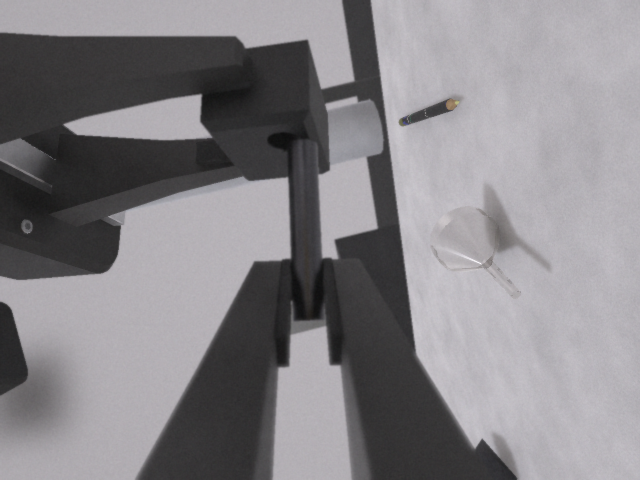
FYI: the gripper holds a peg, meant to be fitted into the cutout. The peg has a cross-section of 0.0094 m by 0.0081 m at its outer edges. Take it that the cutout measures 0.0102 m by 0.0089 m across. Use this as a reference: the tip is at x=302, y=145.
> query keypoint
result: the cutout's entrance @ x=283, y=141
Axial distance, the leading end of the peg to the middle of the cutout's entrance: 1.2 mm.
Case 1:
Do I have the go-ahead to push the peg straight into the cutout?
No. Tilt the peg's back end 5° to the near side, pivoting on its tip. Turn it 2° clockwise, as seen from its back end. Move the peg 4.9 mm left. Then push it straight in.
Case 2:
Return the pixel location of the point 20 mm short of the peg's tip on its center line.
x=304, y=216
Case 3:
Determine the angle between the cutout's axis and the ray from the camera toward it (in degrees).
61
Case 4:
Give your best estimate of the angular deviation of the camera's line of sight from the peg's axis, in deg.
66
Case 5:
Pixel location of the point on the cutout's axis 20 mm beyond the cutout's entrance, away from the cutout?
x=284, y=210
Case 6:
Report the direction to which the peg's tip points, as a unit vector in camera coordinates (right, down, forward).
[-0.04, -0.98, 0.20]
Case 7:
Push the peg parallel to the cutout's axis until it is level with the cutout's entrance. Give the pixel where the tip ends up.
x=302, y=141
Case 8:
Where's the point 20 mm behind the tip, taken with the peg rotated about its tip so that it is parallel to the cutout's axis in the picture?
x=303, y=215
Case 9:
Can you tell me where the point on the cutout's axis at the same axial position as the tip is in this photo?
x=283, y=144
